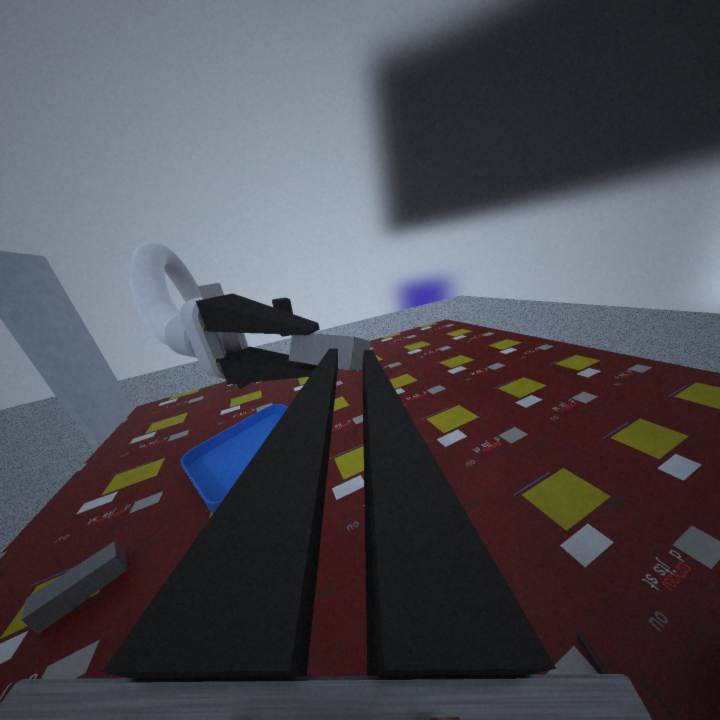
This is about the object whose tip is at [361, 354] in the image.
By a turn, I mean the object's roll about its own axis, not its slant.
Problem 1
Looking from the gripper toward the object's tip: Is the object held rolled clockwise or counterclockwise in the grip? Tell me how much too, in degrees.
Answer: 26.8° counterclockwise

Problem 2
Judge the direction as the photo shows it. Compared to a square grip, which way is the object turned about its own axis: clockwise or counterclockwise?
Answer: Clockwise

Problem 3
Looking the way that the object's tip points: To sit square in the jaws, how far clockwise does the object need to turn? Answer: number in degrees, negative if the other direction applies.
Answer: +26.8

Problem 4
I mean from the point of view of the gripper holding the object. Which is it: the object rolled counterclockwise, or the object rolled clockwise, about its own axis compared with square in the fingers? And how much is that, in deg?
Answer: 26.8° counterclockwise

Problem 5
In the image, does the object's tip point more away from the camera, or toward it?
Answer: Toward
